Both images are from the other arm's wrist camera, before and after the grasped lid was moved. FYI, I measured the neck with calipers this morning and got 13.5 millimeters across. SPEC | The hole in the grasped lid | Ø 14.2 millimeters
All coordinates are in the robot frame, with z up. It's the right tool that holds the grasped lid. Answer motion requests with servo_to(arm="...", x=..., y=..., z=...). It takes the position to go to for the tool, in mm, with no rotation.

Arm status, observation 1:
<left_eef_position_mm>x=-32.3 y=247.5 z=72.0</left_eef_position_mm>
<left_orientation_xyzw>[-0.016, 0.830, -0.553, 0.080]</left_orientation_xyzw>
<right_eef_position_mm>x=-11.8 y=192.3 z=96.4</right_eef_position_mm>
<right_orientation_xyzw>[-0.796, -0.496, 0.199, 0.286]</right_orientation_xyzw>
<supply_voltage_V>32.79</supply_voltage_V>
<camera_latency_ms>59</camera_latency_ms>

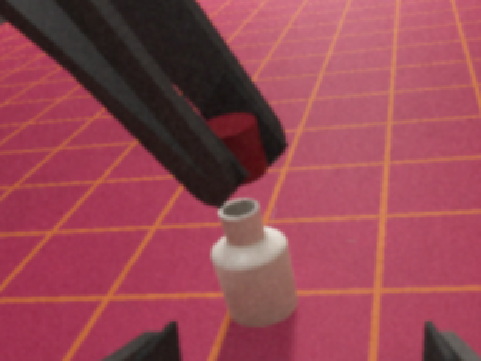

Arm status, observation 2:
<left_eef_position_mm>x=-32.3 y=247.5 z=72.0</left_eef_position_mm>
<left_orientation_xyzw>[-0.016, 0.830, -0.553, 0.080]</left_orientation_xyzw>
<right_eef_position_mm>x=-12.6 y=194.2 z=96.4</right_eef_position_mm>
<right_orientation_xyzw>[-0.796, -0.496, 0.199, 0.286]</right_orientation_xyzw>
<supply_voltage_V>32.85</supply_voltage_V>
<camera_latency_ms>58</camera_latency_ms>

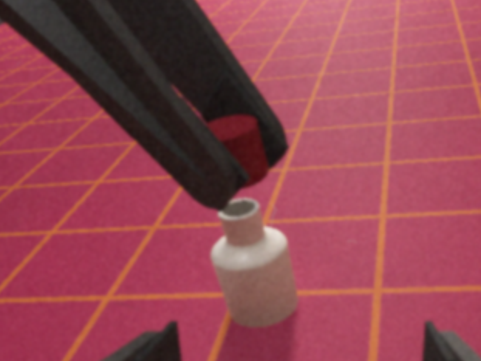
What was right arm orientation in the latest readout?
[-0.796, -0.496, 0.199, 0.286]
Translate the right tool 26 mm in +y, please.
servo_to(arm="right", x=-12.6, y=220.2, z=96.4)
